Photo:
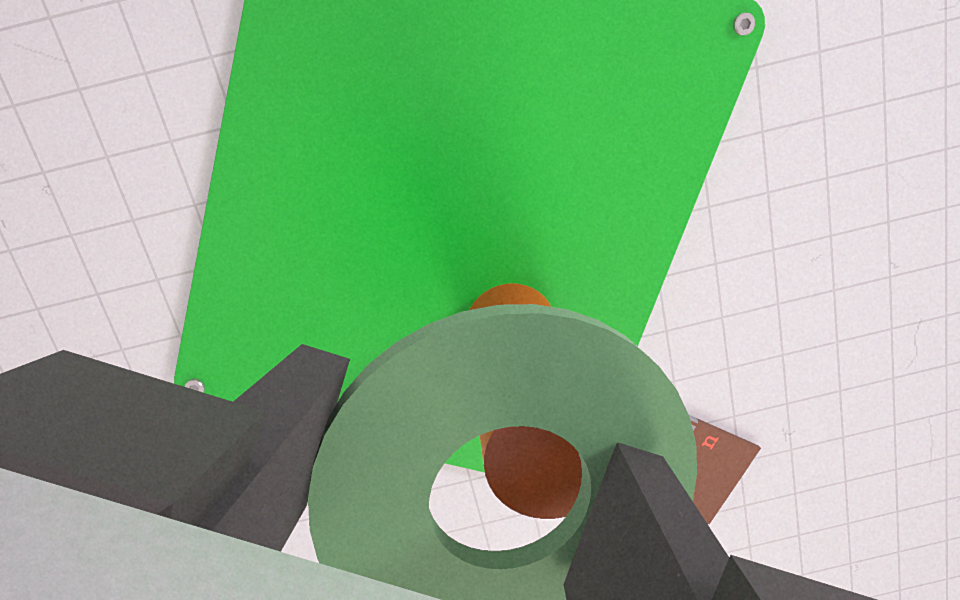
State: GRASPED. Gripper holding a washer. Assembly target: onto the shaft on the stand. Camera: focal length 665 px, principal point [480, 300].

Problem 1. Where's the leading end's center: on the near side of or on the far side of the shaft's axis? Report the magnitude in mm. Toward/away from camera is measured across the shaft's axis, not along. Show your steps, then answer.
Leading end at [505, 483], shaft at [553, 460]
Gap along the axis ≈ 9.7 mm
Pushed straight on, it lands at [499, 448]
Its miss has a component of 24.1 px to the near side
Scale that way ≈ 5.45 px/mm
Offset = 24.1 / 5.45 = 4.4 mm
Answer: Near side, 4.4 mm
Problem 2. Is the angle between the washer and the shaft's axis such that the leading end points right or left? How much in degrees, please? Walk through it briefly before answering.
Leading end at [505, 483]
10 mm back along its center line: [521, 526]
If it were straight, that would be at [513, 527]
The difference has a component of 7.5 px right
At about 7.64 px/mm, that's 7.5 / 7.64 = 1.0 mm
Its rear end leans asin(1.0 / 10) = 6° that way, so its leading end points left
Answer: Left, 6°
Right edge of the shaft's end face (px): [620, 443]
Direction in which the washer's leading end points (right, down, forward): [-0.17, -0.31, 0.94]
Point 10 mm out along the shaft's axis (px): [564, 497]
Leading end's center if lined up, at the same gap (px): [564, 495]
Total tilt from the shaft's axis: 6°
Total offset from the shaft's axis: 9.1 mm
